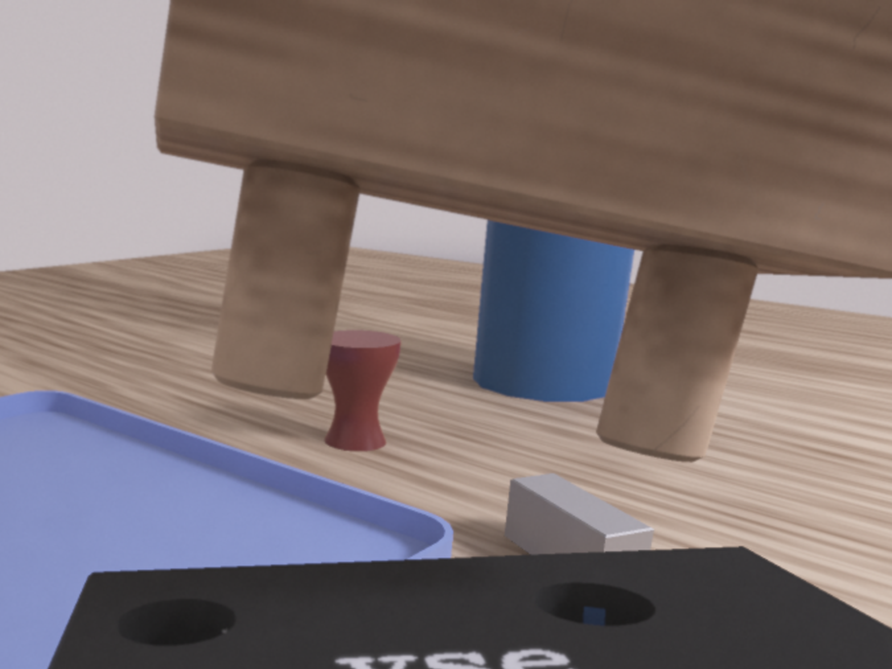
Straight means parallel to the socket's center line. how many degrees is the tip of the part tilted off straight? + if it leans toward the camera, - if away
+3°
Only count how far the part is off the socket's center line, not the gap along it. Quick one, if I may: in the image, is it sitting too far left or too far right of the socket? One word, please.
right
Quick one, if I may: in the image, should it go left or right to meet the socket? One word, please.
left
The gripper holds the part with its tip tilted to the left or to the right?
The tip is tilted to the left.
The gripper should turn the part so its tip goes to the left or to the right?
So the tip goes to the right.
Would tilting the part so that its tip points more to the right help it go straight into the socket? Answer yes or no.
yes
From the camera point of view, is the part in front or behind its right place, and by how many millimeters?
Behind, 6.9 mm
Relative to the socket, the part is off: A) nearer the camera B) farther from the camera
B
